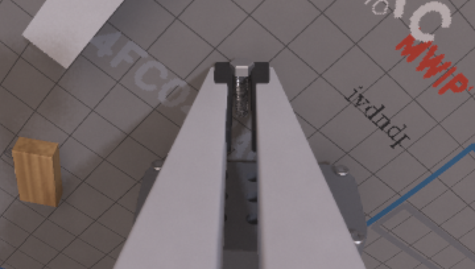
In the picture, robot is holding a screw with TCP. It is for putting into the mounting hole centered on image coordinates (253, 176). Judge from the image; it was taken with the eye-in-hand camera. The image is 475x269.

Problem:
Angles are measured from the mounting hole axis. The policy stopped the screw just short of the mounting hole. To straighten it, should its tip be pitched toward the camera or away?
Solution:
Its tip should be pitched away from the camera.
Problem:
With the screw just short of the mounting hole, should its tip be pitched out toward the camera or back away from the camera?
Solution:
Back away from the camera
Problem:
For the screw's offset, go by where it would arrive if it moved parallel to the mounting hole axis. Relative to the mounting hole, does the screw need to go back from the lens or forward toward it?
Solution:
Forward toward the lens, 9 mm.
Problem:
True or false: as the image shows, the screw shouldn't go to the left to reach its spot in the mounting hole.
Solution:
True
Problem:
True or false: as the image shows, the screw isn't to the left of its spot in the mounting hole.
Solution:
False
